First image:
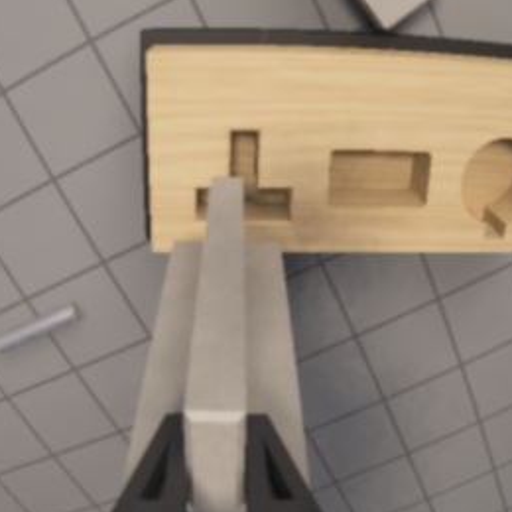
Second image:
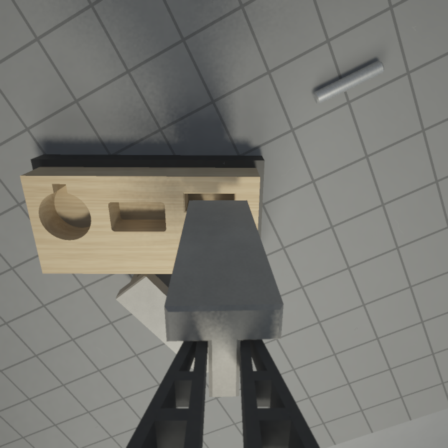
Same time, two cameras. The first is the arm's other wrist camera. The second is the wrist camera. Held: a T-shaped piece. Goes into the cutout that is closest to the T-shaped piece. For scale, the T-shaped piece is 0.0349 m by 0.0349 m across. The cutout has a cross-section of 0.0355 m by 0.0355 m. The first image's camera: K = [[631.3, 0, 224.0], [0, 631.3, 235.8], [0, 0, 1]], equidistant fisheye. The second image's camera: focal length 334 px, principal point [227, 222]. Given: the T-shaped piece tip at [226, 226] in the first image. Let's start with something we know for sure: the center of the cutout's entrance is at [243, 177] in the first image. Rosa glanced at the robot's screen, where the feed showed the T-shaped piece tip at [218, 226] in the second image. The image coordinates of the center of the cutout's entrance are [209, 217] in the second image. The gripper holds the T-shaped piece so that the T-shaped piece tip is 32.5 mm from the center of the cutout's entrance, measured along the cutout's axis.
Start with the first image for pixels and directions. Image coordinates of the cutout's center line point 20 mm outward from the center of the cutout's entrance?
[246, 194]
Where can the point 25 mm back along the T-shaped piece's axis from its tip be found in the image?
[225, 260]
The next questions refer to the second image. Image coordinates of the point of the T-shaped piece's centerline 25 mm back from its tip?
[219, 242]
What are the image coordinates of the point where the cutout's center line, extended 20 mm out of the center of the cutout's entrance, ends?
[208, 228]
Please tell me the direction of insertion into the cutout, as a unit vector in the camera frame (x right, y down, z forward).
[-0.01, -0.38, 0.93]
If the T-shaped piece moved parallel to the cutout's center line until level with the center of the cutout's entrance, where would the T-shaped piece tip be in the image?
[219, 208]
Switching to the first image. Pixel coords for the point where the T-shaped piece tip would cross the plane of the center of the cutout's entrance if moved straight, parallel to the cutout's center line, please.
[225, 194]
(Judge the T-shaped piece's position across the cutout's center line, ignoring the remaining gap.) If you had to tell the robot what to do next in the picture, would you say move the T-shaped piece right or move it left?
I'd say move it right.
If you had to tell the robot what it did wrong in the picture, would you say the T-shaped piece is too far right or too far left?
I'd say it's too far left.
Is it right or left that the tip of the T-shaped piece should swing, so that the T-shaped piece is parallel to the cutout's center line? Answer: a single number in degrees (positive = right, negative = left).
-2.0
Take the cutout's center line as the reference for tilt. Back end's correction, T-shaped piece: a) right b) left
a
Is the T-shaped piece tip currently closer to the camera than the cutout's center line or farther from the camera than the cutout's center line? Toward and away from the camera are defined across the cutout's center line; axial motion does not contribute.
Farther
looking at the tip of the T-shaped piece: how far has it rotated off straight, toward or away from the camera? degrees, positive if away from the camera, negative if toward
-2.4°
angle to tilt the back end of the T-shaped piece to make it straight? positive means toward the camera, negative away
+2.4°
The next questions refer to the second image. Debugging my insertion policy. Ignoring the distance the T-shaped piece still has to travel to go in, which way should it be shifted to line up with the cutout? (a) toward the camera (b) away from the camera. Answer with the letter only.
b
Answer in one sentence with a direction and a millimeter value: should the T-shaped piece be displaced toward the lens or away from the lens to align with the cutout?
It should be displaced 7 mm away from the lens.
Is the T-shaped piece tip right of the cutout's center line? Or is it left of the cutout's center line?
Right
